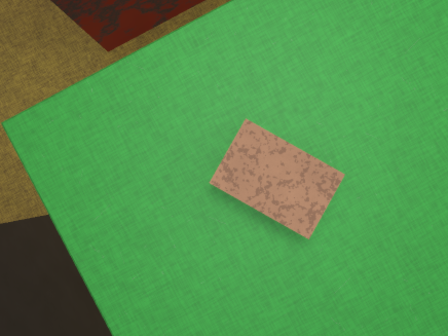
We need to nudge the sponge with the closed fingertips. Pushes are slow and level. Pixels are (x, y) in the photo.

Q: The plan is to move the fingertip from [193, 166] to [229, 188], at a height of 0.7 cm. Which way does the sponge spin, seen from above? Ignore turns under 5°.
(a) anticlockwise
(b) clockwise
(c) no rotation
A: a
